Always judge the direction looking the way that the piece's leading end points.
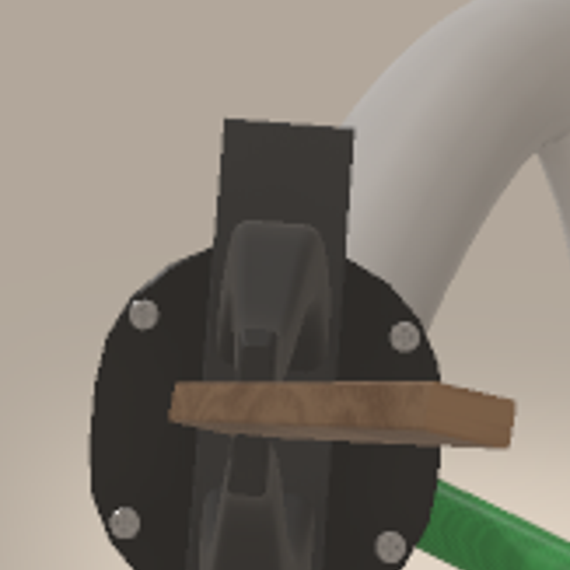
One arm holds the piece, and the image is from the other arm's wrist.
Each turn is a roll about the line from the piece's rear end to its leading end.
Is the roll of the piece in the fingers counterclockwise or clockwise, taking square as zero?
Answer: Counterclockwise
